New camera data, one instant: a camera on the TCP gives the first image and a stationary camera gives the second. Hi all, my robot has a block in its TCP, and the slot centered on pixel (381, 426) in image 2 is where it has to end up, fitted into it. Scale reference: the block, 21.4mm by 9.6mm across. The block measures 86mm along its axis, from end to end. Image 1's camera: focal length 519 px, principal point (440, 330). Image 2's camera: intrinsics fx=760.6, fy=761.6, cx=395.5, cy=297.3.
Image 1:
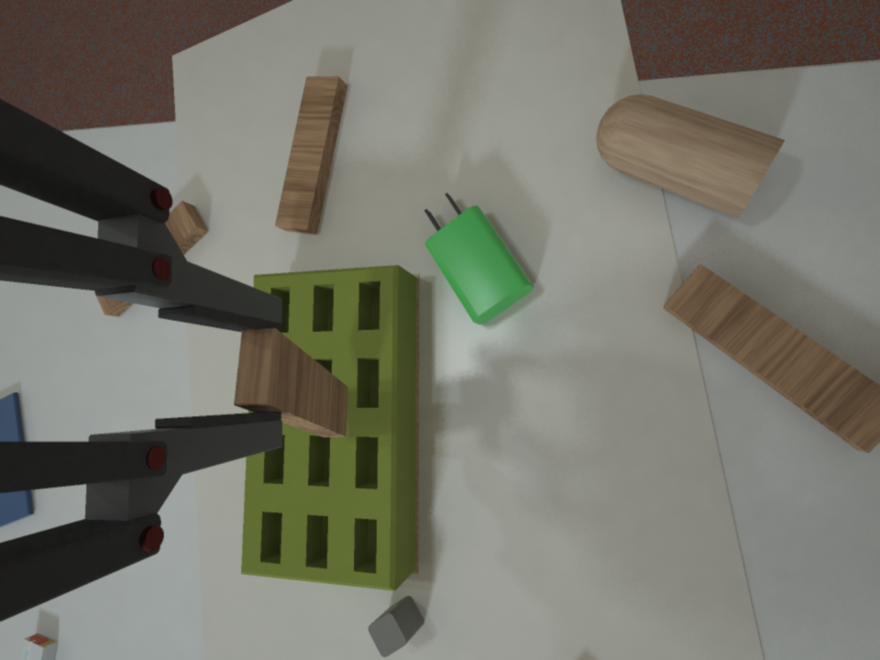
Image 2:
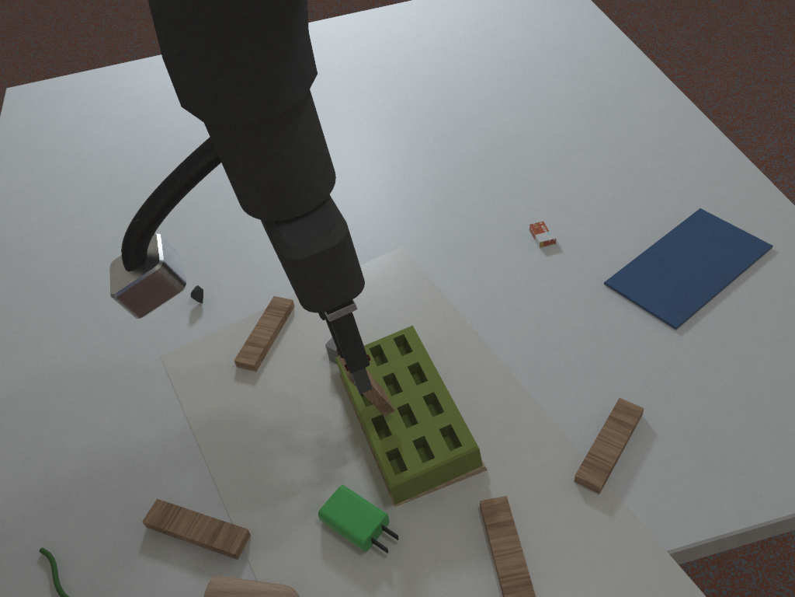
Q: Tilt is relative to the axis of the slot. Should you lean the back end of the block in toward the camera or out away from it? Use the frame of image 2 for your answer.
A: away
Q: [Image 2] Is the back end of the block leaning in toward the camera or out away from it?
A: toward
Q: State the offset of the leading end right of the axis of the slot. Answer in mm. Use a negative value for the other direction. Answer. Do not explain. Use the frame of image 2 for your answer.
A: 9
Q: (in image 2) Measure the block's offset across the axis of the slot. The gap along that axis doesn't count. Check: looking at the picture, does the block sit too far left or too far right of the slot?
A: Too far right
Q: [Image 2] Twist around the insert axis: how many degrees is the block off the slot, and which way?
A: 2°, counterclockwise
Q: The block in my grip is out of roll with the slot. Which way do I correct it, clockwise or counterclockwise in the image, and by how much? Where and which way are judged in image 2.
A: Clockwise, by 2°.
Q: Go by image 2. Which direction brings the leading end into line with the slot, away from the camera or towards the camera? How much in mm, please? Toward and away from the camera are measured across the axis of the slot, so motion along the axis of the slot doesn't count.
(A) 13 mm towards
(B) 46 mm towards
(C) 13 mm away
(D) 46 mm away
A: A
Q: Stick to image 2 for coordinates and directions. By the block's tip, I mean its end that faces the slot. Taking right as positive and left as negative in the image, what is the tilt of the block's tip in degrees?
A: 10°
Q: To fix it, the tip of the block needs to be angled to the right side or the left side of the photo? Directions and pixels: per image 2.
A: It needs to be angled to the left side.
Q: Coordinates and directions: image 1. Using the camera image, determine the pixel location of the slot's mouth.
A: (367, 382)
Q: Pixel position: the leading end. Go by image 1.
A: (336, 411)
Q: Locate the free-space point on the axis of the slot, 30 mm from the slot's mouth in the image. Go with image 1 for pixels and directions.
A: (337, 381)
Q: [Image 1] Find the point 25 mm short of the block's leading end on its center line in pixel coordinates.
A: (319, 402)
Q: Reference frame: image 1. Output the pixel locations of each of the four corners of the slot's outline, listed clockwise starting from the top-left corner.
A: (357, 358), (379, 357), (378, 408), (356, 407)
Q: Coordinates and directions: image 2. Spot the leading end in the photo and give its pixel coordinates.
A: (384, 403)
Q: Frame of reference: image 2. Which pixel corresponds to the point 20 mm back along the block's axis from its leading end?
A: (377, 395)
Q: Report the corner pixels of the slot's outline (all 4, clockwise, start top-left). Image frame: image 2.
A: (370, 418), (382, 413), (392, 434), (380, 440)
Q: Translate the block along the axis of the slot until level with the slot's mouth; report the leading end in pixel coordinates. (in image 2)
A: (387, 410)
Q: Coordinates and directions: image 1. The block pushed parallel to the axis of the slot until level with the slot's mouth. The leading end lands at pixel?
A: (347, 411)
